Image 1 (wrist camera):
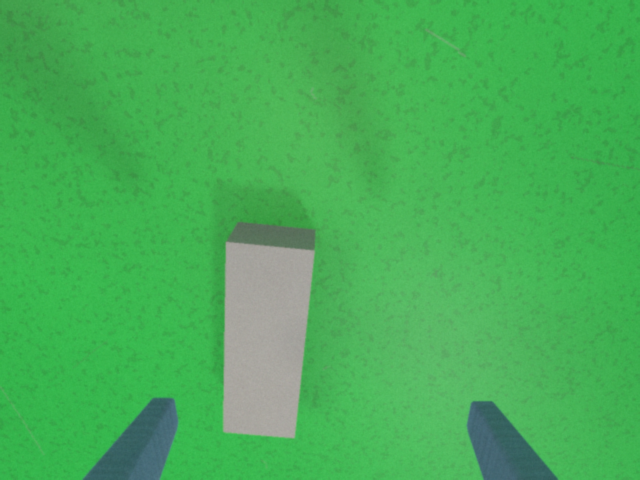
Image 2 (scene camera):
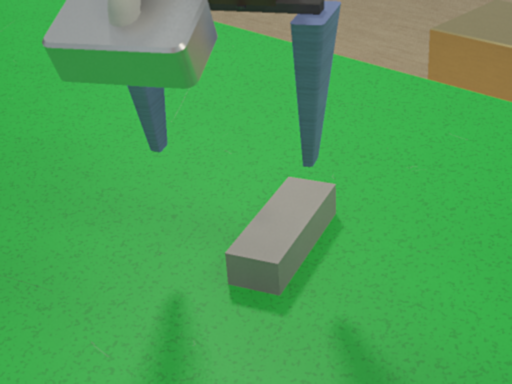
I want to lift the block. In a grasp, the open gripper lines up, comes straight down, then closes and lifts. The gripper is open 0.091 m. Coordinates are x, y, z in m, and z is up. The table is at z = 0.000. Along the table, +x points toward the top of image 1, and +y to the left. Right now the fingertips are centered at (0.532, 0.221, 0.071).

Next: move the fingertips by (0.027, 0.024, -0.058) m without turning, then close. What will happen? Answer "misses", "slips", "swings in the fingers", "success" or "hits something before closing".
success
